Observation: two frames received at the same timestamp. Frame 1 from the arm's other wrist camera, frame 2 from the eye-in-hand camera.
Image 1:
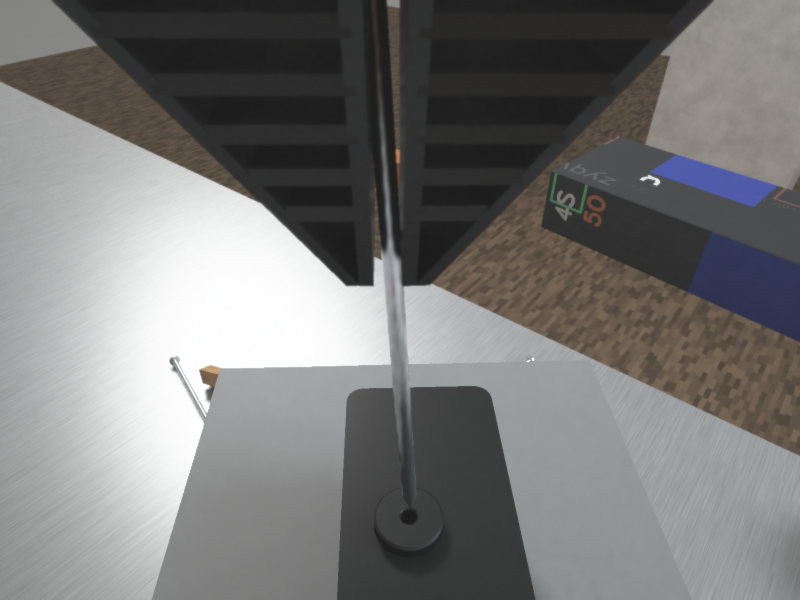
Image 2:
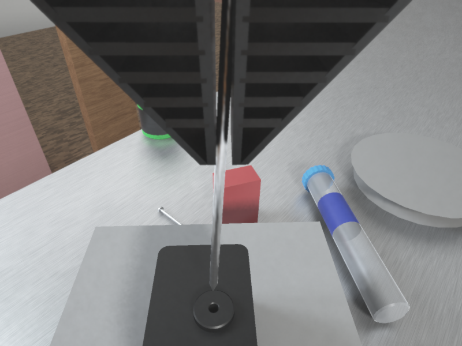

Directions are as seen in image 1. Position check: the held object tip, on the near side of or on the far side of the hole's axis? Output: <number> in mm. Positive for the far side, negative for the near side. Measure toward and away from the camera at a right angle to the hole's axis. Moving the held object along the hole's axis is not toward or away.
-1.9
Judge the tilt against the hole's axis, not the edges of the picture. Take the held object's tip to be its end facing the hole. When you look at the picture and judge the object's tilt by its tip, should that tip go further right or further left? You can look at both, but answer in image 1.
The tip should go further left.
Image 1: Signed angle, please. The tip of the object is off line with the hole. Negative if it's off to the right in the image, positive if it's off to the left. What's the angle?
-3°
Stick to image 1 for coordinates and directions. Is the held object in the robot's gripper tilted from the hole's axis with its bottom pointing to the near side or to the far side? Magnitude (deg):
0°
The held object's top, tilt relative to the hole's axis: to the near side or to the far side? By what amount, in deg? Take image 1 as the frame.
0°
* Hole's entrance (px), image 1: (408, 516)
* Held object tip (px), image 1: (410, 506)
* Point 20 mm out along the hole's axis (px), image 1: (410, 442)
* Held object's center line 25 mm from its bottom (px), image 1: (402, 404)
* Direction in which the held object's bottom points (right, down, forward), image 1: [0.05, 0.78, 0.62]
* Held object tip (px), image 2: (213, 290)
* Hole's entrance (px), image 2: (213, 307)
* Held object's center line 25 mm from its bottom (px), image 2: (216, 230)
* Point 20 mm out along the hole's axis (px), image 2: (211, 265)
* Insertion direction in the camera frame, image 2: [-0.01, 0.79, 0.62]
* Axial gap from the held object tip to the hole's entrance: 5.9 mm
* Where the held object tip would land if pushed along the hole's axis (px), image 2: (213, 301)
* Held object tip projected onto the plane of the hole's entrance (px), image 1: (409, 526)
